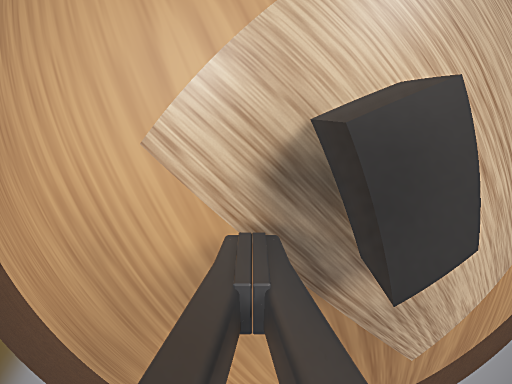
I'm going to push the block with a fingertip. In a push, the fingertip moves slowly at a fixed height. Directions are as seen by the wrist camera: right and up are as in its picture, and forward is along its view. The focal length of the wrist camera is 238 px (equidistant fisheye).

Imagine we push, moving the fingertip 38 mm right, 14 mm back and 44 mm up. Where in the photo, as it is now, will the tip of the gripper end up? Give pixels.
(354, 143)

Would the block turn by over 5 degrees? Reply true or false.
true
